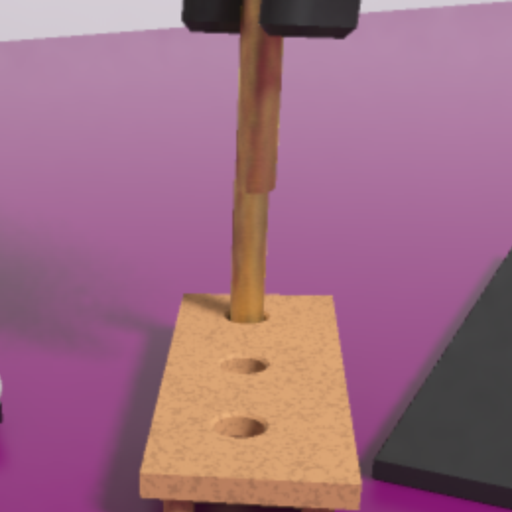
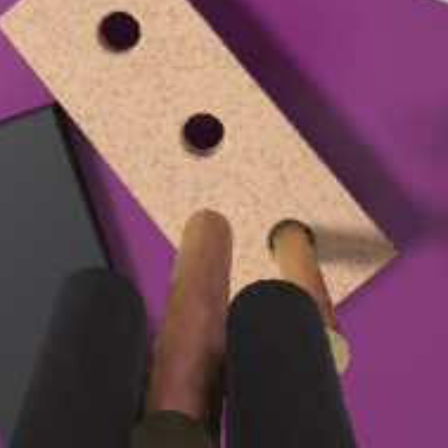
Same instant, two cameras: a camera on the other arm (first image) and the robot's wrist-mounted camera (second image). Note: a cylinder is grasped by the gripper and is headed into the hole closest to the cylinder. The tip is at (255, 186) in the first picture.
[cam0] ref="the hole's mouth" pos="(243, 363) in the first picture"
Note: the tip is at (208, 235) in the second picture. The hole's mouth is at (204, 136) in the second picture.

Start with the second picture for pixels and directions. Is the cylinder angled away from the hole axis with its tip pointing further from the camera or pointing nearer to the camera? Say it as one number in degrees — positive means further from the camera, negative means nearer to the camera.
6

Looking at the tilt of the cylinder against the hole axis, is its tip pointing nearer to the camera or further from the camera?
further

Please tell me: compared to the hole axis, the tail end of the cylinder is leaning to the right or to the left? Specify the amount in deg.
left, 5°

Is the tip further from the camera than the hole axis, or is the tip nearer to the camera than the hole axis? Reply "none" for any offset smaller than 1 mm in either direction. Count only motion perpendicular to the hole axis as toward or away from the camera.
further

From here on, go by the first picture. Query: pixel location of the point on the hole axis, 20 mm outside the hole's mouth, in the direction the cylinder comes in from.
(246, 262)

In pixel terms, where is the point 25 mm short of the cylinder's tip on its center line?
(261, 40)

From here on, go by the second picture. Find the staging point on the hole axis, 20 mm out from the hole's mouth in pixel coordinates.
(206, 181)

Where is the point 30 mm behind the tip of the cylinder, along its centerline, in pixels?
(186, 373)

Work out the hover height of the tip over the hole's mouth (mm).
33.7 mm

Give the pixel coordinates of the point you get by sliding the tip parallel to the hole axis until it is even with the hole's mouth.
(204, 143)

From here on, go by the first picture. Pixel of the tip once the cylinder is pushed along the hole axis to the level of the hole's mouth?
(248, 361)

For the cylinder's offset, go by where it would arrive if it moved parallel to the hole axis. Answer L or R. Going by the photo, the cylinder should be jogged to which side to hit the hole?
L

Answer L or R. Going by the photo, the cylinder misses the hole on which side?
R
